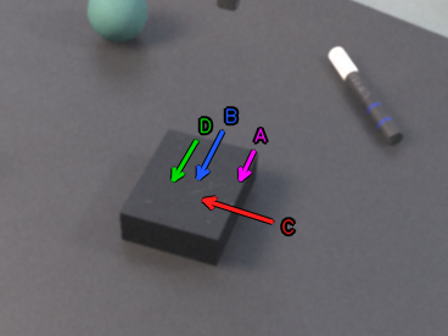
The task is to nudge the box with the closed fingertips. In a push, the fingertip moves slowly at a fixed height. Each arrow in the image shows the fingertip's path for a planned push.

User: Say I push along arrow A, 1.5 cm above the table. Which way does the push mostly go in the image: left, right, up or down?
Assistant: down

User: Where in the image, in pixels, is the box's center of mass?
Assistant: (191, 194)

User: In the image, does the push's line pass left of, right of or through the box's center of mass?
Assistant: Right of it

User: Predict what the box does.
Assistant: It slides, and turns clockwise by about 10° (seen from above).
